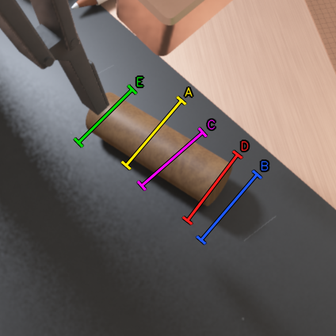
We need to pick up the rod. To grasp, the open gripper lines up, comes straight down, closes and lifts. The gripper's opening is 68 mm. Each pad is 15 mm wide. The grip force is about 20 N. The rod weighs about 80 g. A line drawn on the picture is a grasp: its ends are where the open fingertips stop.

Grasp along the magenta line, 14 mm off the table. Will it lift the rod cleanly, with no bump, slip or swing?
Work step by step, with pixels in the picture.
Open fingertips: (141, 185) and (202, 132)
Way in: clear.
The fingers overlap it by 24 mm from their tips.
Width at the pads: 40 mm
Once gripped, the pads press on it about 10° from head-on.
Weight: about 80 g
Center of mass: (157, 147), 14 mm horizontally from the middle of where it's gripped
The pads can hold that.
Answer: Yes
